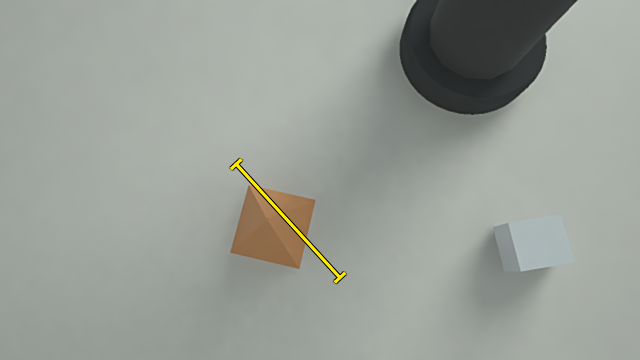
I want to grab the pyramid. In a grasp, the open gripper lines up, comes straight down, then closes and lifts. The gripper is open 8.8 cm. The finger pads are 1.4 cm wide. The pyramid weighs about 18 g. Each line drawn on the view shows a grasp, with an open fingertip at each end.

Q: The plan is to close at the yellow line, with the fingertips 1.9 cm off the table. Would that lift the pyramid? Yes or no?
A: No
